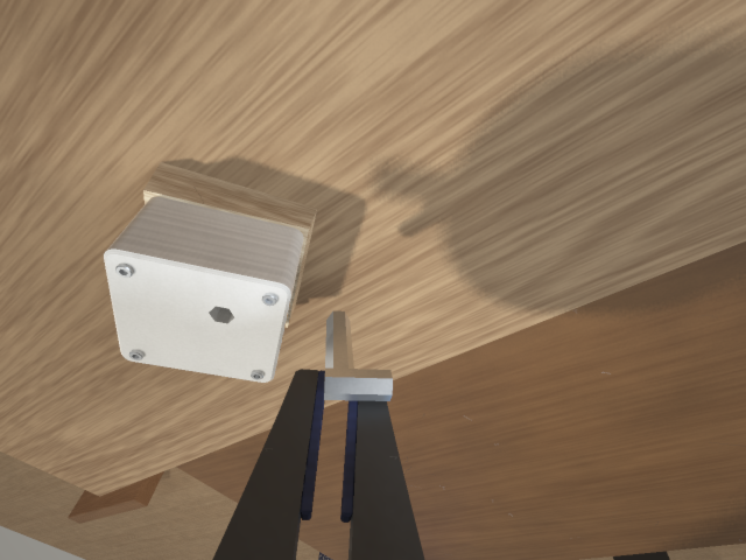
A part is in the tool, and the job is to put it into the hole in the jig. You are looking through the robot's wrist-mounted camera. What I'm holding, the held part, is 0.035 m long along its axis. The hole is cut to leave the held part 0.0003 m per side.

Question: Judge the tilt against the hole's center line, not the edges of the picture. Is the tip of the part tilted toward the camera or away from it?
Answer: away
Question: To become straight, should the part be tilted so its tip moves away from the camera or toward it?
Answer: It should be tilted so its tip moves toward the camera.
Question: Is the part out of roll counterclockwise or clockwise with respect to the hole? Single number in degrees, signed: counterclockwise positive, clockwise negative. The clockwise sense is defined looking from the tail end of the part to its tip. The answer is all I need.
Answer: 9.6
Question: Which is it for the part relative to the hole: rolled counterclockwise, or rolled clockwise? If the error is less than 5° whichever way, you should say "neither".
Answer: counterclockwise
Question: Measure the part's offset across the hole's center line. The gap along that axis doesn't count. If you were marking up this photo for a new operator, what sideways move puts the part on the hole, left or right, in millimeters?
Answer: Left, 32 mm
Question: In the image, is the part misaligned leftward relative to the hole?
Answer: No
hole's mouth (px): [221, 315]
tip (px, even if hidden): [338, 319]
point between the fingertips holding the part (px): [338, 376]
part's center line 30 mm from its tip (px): [340, 380]
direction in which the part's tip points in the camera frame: [-0.09, -0.35, 0.93]
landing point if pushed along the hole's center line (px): [338, 316]
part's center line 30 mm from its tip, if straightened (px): [330, 413]
